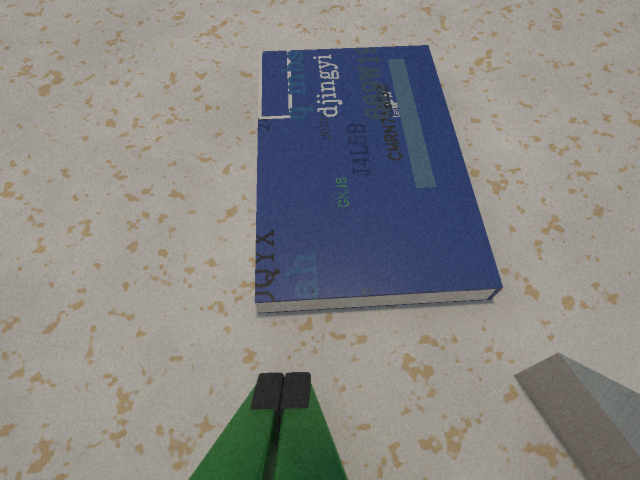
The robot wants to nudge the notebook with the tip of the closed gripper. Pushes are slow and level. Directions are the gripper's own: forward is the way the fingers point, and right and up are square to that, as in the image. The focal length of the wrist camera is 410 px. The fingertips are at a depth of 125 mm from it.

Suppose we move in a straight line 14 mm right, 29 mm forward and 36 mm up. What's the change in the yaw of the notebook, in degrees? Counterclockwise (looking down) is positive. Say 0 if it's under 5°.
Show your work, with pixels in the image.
The push goes from (285, 390) to (326, 256).
In the image, it goes mostly up.
The center of mass is at (357, 156).
The push's line passes through the center of mass.
Pushing up, through the center of mass, slides it with almost no turn.
Answer: 0

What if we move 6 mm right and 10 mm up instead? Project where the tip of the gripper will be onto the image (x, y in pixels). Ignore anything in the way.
(304, 358)
